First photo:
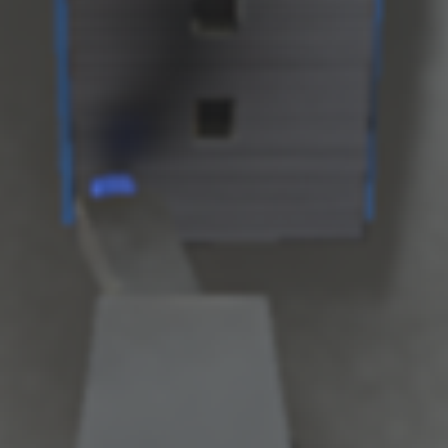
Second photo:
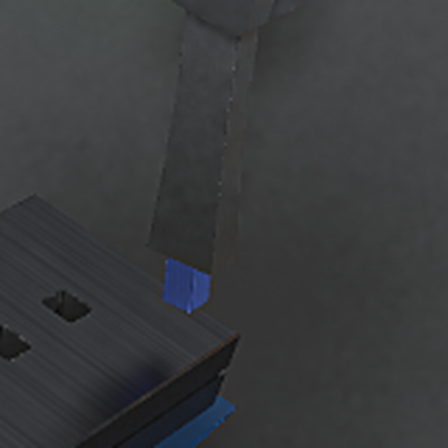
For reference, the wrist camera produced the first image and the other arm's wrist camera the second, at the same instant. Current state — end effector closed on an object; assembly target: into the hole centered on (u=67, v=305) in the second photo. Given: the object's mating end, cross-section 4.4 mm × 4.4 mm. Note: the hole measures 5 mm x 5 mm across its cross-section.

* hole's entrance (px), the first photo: [214, 119]
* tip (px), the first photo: [111, 194]
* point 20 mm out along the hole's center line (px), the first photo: [219, 179]
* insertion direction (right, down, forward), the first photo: [-0.03, -0.39, 0.92]
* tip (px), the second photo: [184, 300]
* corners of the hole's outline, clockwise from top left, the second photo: [41, 301], [64, 288], [93, 309], [70, 322]
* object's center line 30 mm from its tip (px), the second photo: [213, 90]
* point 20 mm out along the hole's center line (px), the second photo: [106, 183]
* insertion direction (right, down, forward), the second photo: [-0.19, 0.84, 0.51]
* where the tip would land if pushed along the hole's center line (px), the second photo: [171, 337]
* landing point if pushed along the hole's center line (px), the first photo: [113, 175]

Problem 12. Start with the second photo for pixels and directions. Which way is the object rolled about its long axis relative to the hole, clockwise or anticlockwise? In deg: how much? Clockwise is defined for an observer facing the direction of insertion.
Hard to tell from this view: somewhere between 15° clockwise and 15° anticlockwise. A closer look or another angle would help.

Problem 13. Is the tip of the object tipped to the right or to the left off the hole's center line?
right

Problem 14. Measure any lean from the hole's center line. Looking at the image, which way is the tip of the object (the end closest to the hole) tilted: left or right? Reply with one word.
right

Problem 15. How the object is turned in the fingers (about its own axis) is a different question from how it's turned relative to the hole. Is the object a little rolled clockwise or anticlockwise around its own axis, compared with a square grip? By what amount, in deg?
Hard to tell from this view: somewhere between 20° clockwise and 10° anticlockwise. I'd look again from closer, or from another side.

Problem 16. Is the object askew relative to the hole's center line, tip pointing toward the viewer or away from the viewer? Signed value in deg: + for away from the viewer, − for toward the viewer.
-5

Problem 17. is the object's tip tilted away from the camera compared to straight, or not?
no

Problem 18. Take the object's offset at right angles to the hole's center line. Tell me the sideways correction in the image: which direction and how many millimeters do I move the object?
Left, 14.0 mm

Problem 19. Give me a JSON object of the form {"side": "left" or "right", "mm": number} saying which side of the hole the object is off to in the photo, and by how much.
{"side": "right", "mm": 14.0}
